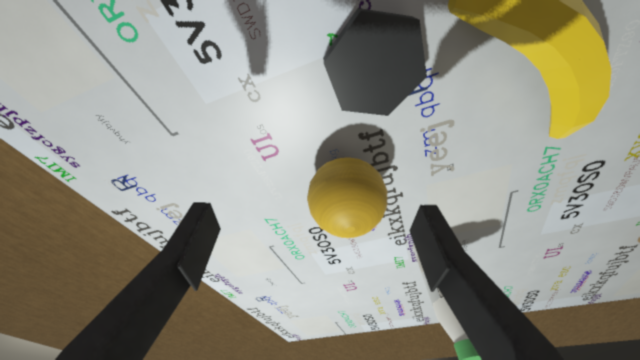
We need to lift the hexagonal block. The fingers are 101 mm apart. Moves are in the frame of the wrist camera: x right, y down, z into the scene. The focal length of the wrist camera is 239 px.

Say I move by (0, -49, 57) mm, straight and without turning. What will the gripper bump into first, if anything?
Nothing
